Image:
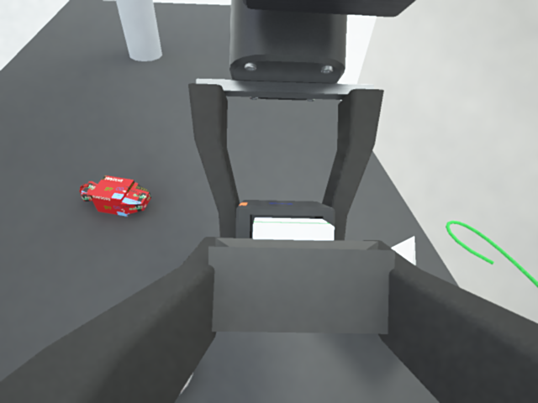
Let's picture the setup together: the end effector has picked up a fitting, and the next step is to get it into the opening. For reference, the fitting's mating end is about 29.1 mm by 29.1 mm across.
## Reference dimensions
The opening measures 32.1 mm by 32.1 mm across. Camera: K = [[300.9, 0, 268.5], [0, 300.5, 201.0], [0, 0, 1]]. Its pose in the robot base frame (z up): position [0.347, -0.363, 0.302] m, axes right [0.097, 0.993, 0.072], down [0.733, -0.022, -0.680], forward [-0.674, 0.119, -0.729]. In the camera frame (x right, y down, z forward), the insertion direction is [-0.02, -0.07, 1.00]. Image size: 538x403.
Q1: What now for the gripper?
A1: It's lined up and straight, so slide it straight in.
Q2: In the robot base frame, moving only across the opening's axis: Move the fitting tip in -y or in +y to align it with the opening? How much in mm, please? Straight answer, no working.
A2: -y, 0.7 mm
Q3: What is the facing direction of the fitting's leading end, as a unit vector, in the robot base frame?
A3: [-0.72, 0.10, -0.68]
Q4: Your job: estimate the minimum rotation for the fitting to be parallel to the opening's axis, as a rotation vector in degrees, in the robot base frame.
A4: [0, 0, 0]
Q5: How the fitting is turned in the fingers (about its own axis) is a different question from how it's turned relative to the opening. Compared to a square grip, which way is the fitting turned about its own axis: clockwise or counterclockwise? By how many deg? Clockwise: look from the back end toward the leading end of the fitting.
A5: 0°
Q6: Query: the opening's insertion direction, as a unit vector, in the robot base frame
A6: [-0.73, 0.10, -0.68]
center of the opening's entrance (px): (285, 251)
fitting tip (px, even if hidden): (287, 250)
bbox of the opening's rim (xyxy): [248, 214, 323, 287]
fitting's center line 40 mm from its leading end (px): (297, 280)
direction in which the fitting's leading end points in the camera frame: [-0.02, -0.07, 1.00]
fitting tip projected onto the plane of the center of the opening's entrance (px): (287, 250)
